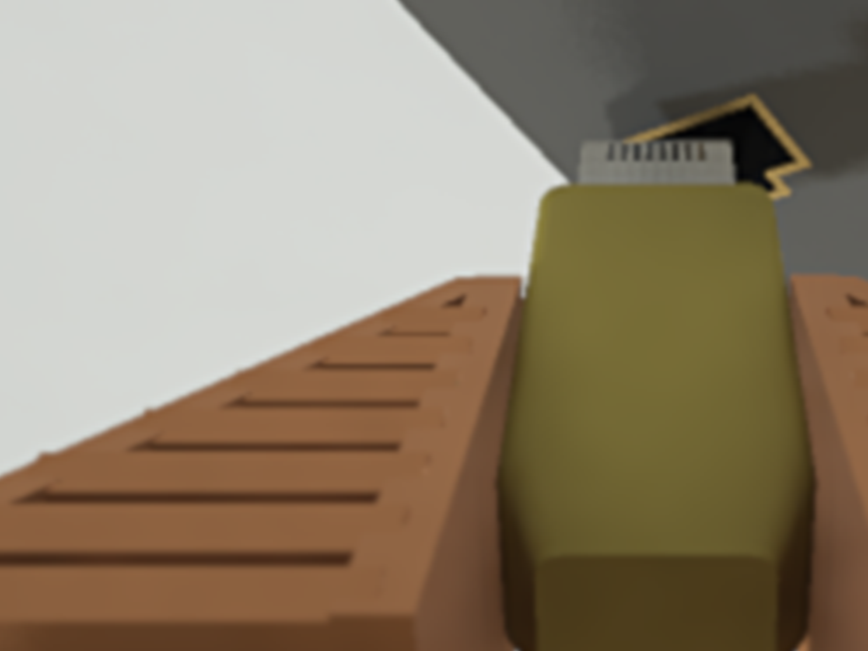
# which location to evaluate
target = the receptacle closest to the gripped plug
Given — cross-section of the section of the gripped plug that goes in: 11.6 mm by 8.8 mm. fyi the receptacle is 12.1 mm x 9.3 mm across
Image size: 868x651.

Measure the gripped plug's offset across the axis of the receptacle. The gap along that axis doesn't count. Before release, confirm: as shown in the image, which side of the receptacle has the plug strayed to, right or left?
Left

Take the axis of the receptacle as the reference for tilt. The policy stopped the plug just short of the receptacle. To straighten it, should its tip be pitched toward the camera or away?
Its tip should be pitched toward the camera.

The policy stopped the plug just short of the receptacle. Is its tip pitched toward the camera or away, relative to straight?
Its tip is pitched away from the camera.

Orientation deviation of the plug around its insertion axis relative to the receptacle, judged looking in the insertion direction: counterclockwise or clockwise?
clockwise

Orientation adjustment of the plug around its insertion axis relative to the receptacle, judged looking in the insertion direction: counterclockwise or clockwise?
counterclockwise

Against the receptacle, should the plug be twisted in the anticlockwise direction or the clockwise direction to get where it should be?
anticlockwise

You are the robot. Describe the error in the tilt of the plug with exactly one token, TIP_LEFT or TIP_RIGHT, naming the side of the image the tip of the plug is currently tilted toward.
TIP_LEFT
